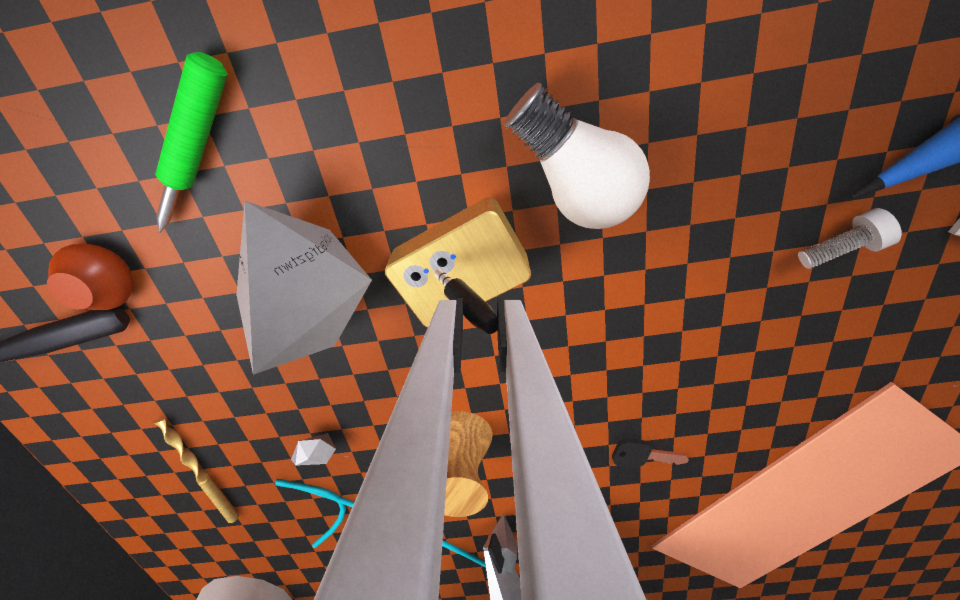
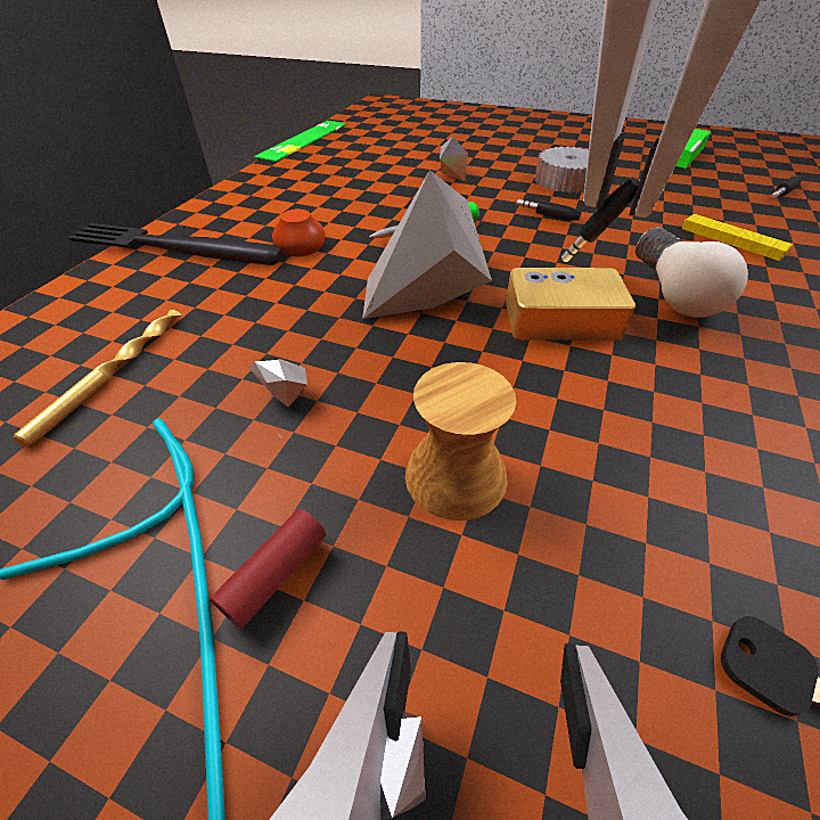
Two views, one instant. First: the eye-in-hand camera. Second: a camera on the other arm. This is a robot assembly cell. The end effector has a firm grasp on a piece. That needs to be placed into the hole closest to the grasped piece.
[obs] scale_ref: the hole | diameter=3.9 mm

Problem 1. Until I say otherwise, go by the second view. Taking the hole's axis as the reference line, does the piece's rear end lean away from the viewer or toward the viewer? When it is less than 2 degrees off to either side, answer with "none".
toward
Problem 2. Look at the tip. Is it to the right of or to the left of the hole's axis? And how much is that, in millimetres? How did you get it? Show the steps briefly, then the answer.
Tip at (564, 259), hole at (561, 277)
Gap along the axis ≈ 8.4 mm
Pushed straight in, it lands at (559, 276)
Its miss has a component of 1.7 px to the left
Scale that way ≈ 2.31 px/mm
Offset = 1.7 / 2.31 = 0.7 mm
=> 0.7 mm left
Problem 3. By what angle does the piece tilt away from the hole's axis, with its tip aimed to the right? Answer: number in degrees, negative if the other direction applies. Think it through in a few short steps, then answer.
Tip at (564, 259)
30 mm back along its center line: (615, 203)
If it were straight, that would be at (582, 188)
The difference has a component of 37.0 px to the right
At about 2.72 px/mm, that's 37.0 / 2.72 = 13.6 mm
Its rear end leans asin(13.6 / 30) = 27° that way, so its tip points to the left
=> -27
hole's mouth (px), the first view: (442, 262)
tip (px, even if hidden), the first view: (438, 272)
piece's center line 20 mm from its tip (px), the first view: (462, 296)
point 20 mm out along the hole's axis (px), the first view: (437, 288)
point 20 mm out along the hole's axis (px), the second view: (572, 234)
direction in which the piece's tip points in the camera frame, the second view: [-0.39, 0.45, 0.80]
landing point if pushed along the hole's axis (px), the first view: (440, 262)
